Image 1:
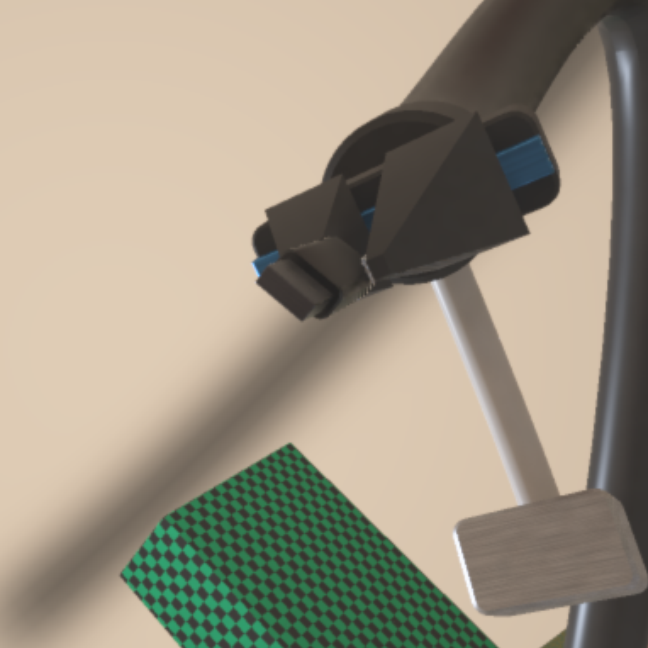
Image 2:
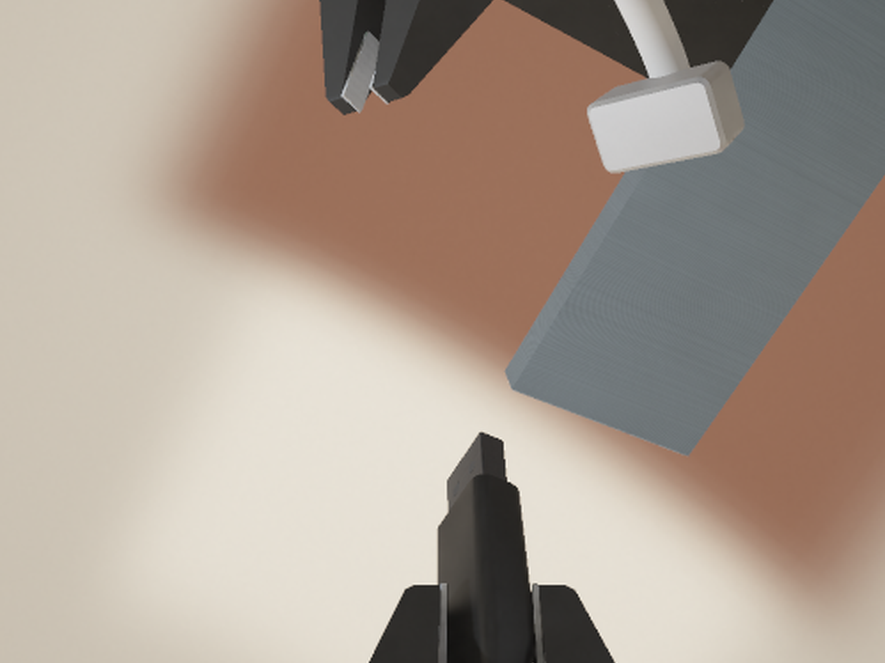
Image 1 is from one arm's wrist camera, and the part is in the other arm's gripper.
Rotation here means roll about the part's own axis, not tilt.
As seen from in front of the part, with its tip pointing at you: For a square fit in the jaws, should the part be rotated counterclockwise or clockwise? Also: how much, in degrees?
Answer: clockwise, 28.7°
